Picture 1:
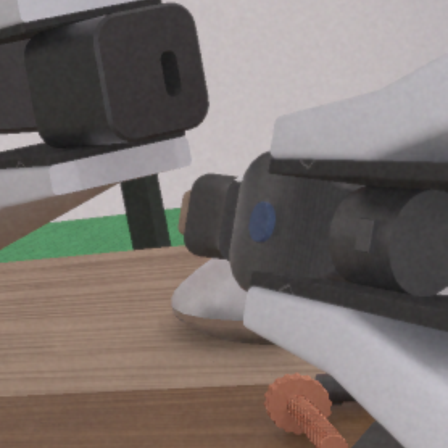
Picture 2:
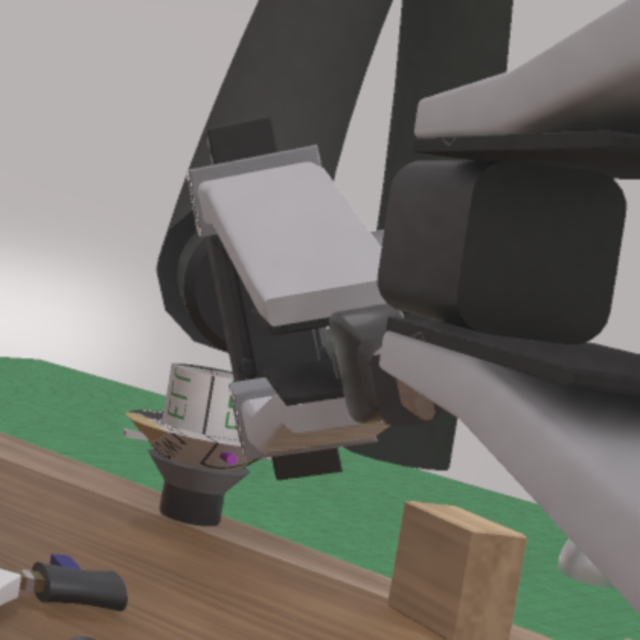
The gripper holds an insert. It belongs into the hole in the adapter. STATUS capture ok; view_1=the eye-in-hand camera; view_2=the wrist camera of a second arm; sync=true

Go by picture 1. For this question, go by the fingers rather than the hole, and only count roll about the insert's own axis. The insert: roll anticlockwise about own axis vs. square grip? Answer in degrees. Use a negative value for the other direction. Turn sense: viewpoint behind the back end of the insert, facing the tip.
0

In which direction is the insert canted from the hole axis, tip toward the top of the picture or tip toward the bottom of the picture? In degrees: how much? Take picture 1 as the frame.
up, 2°

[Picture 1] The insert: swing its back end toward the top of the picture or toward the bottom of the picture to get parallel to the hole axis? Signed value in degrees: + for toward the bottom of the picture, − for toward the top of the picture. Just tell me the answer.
-2

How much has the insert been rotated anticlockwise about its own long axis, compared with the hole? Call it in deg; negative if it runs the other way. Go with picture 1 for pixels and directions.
-19

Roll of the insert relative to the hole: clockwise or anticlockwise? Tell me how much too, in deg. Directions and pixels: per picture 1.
clockwise, 19°

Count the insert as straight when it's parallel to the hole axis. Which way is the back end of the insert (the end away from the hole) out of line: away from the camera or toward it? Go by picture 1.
Toward it

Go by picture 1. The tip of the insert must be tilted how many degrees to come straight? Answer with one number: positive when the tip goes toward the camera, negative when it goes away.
+13°

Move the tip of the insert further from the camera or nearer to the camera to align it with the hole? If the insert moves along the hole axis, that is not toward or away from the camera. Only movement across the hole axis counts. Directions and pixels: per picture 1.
further

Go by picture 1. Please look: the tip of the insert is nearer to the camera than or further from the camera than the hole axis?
nearer

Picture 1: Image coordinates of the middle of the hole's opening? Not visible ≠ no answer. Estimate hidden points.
[171, 73]

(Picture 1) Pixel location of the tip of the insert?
[187, 212]

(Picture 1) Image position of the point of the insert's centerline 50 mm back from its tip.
[390, 238]

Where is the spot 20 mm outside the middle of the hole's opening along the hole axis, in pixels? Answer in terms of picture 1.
[267, 57]

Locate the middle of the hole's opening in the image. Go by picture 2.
[426, 244]

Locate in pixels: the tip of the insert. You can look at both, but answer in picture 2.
[422, 395]

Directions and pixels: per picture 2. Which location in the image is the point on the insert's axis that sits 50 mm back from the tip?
[355, 349]

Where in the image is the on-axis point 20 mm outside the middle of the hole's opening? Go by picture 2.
[358, 234]

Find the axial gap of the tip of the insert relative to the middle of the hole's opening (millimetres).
5.6 mm

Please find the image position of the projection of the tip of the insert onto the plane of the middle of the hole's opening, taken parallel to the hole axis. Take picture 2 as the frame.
[444, 404]

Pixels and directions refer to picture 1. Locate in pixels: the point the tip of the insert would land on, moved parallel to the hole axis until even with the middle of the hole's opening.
[163, 212]
